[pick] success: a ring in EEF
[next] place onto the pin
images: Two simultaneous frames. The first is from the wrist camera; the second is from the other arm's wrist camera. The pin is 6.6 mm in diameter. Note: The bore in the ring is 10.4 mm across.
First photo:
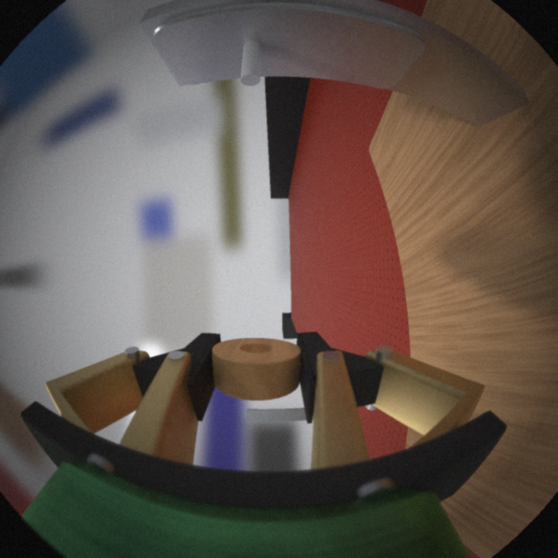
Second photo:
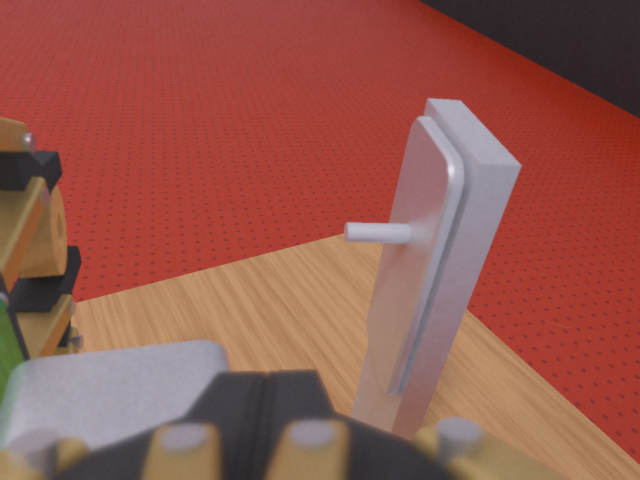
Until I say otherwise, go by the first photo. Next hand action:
Tilt the ring's rear end 4° to the right and 11° away from the viewer, pivoting on its leading end. Then push it straight on.
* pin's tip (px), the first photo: (250, 80)
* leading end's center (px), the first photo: (256, 347)
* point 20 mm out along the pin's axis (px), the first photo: (248, 125)
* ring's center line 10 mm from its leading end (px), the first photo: (256, 377)
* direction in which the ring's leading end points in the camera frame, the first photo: [0.02, -1.00, 0.03]
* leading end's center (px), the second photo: (60, 230)
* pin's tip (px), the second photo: (346, 232)
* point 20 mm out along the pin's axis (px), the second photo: (285, 230)
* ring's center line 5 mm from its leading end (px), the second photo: (41, 230)
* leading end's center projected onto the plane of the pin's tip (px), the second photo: (346, 236)
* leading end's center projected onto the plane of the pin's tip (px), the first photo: (253, 78)
